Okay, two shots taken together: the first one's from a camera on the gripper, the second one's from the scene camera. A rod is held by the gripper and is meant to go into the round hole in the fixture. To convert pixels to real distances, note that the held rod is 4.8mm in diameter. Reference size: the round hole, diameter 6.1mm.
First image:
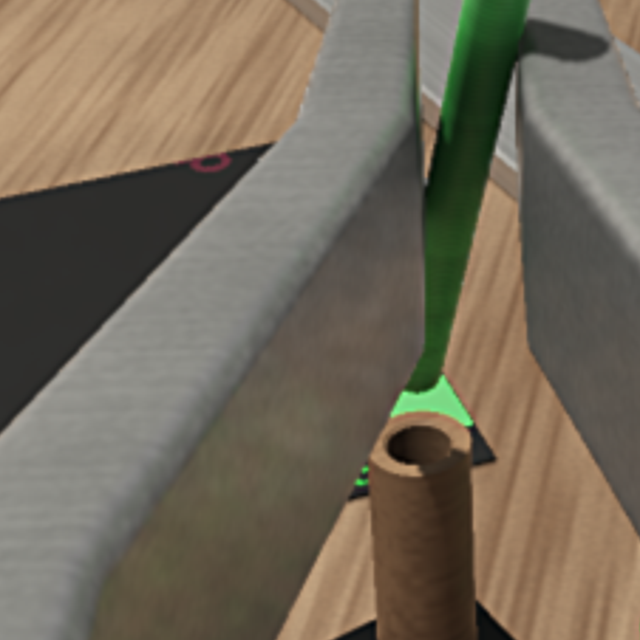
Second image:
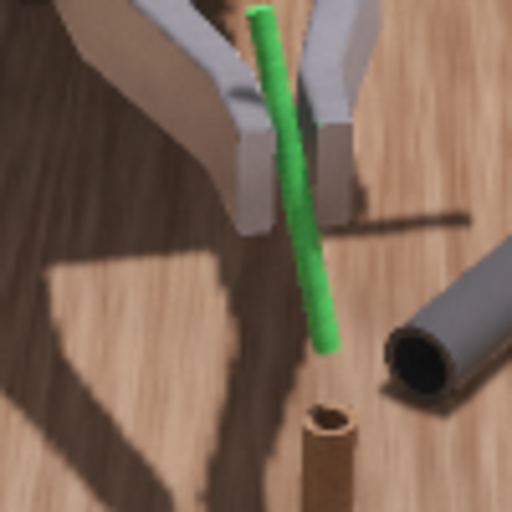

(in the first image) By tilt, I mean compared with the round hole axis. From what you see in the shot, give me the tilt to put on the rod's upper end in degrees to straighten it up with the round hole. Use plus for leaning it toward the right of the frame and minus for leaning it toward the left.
-9°

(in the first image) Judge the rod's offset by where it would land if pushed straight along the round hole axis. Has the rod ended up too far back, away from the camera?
No

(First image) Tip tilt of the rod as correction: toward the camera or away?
As correction, the tip should be tilted 21° toward the camera.

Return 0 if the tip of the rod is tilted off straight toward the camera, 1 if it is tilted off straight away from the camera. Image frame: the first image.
1
